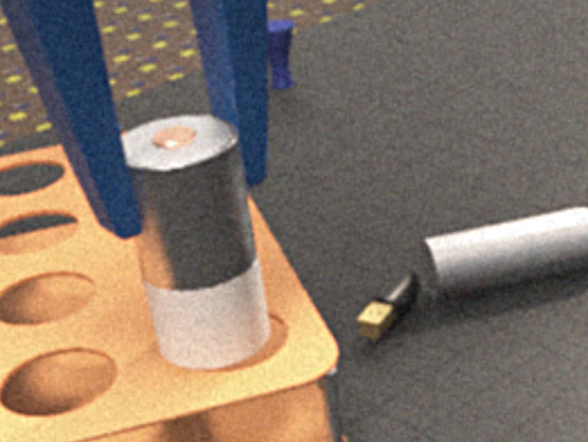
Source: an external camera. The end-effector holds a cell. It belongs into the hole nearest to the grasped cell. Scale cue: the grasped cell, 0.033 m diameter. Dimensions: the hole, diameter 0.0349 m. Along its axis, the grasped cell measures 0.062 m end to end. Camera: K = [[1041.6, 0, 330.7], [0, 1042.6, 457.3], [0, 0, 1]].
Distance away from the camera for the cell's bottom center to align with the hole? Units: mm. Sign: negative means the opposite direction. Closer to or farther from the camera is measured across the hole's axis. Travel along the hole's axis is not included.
+0.8
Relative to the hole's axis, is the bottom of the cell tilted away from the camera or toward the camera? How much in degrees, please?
0°
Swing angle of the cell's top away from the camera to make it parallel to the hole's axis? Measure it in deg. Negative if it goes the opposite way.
0
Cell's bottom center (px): (214, 338)
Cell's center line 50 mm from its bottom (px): (182, 179)
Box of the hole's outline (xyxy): [172, 308, 288, 372]
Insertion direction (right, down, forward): [0.10, 0.77, 0.63]
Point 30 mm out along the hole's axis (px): (214, 248)
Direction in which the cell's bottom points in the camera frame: [0.10, 0.77, 0.63]
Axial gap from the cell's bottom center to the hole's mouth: 1.8 mm
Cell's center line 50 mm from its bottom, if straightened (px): (183, 179)
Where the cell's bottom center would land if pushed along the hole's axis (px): (215, 343)
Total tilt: 0°
